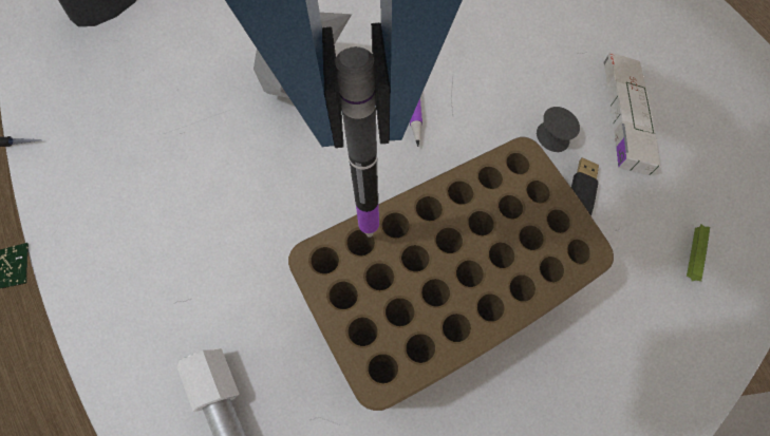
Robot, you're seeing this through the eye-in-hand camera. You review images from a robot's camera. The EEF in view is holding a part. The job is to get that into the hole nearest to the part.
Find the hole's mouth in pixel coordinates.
[360, 241]

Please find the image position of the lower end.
[370, 237]

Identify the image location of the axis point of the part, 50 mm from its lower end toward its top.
[365, 181]

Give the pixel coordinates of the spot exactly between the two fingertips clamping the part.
[359, 114]

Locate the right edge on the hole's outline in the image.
[374, 242]

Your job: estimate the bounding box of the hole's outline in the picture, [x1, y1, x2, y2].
[346, 228, 374, 255]

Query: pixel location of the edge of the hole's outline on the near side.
[360, 255]

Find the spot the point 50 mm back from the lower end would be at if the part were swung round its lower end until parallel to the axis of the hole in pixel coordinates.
[372, 177]

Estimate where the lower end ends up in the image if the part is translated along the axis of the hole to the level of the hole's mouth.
[370, 237]

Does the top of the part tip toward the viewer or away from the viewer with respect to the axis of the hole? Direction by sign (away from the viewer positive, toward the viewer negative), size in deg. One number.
-2

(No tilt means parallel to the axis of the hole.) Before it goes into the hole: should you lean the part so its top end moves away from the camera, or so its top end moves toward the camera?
away

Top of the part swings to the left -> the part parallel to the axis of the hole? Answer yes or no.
No

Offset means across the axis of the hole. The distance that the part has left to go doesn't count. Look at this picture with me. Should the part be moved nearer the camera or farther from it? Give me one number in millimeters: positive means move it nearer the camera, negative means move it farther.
+1.8 mm

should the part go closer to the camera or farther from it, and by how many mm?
closer to the camera, 1.8 mm
